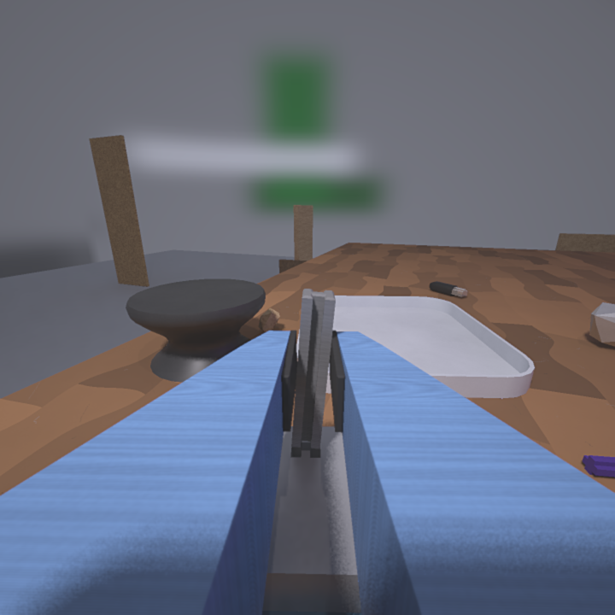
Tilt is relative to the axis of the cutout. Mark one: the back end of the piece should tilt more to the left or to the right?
left

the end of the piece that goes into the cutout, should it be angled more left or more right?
right

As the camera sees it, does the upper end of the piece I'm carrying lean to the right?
Yes
